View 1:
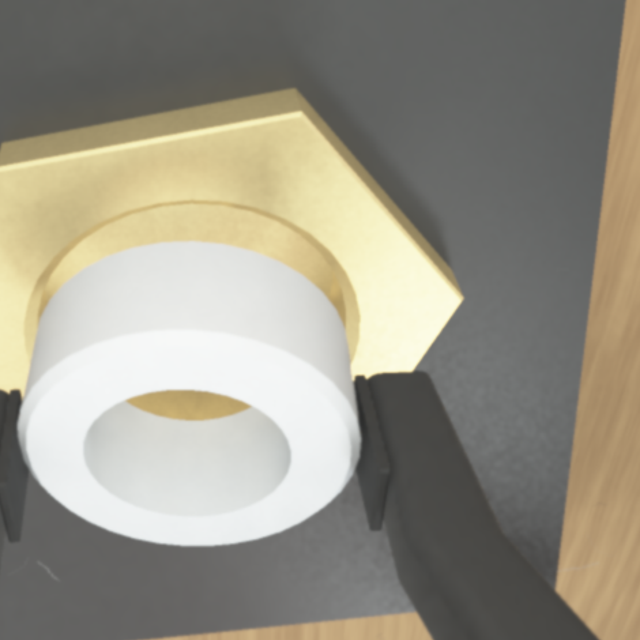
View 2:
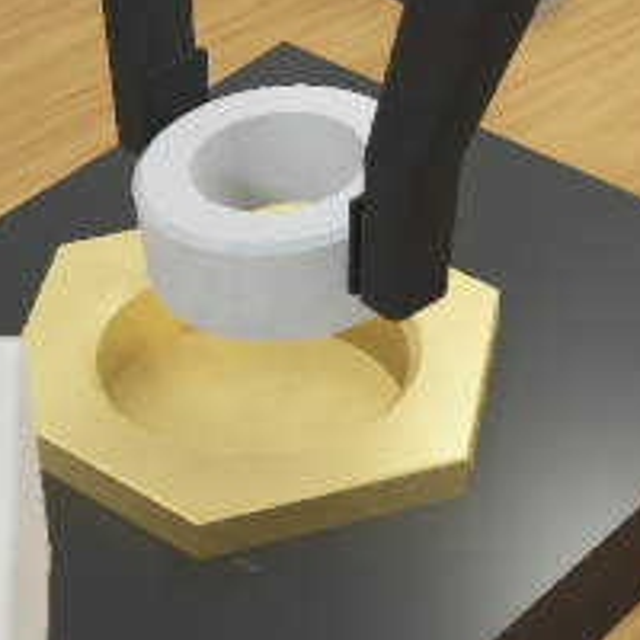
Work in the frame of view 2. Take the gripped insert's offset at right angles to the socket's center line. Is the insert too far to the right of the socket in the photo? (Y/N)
Y
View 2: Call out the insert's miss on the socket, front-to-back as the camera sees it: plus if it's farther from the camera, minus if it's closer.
+5.0 mm
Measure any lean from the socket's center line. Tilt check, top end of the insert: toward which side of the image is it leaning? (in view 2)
Left
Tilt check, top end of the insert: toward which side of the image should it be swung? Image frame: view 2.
Right
